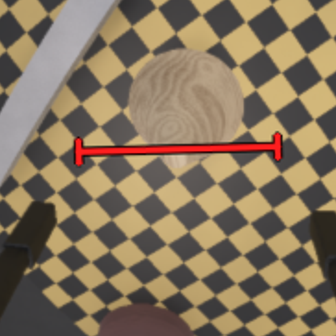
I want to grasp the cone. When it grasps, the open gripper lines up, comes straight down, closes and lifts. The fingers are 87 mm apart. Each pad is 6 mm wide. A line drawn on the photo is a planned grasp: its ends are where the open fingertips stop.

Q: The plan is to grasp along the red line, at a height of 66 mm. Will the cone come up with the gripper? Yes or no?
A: Yes
